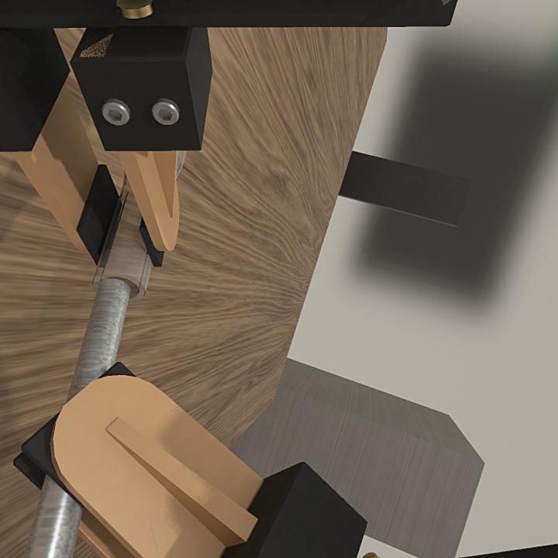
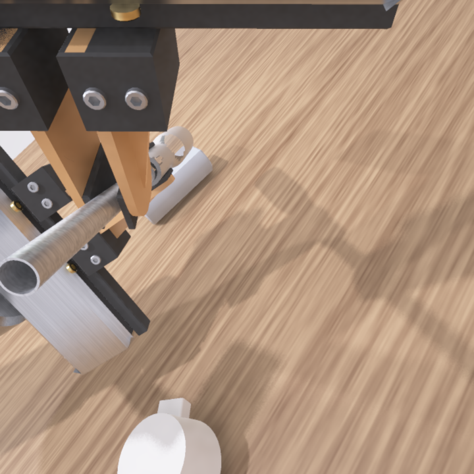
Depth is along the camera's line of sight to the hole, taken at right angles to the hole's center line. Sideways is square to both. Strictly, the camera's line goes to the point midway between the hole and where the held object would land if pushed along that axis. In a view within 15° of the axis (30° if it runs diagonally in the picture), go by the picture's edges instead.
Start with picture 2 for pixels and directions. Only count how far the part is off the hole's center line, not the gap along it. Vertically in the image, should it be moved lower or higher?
Higher

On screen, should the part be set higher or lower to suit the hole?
higher

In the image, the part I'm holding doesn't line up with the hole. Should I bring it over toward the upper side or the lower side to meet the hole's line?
upper
